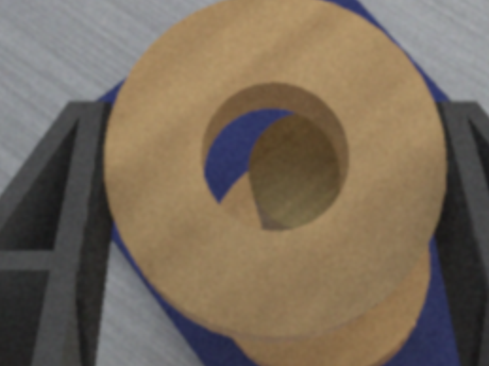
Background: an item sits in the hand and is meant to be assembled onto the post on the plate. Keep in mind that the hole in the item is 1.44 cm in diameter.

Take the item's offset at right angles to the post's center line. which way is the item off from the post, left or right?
left
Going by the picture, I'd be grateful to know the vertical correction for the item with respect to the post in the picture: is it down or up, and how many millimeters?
Up, 2.6 mm
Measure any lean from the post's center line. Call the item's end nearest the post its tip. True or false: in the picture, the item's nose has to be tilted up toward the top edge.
False
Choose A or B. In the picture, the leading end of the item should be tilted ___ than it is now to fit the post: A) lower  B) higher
A
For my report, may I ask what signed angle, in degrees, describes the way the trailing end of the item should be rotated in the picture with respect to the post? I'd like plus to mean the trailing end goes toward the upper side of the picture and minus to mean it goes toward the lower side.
+4°
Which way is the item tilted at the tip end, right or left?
Left
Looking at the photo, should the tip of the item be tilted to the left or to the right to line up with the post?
To the right.
